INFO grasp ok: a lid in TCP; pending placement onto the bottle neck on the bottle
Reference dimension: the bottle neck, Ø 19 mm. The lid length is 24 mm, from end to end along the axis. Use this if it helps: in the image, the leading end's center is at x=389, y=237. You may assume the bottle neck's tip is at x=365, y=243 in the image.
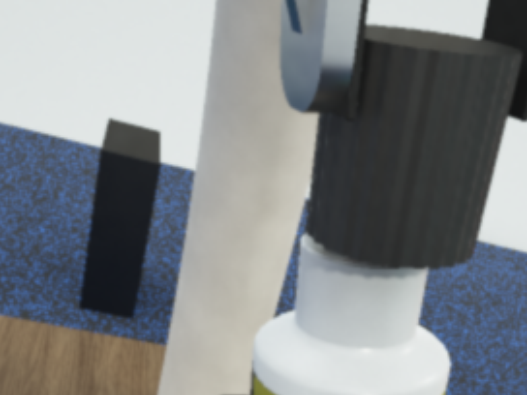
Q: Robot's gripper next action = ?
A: Move the lid 3 mm to the left and 6 mm further from the camera. Then guide it straight on.
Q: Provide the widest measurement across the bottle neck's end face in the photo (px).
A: 130 px
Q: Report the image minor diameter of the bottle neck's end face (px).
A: 41 px
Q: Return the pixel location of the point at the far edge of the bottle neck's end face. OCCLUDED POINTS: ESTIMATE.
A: x=369, y=224
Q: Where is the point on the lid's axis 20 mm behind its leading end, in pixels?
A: x=418, y=78
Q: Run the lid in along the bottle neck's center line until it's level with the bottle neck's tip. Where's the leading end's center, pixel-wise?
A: x=386, y=258
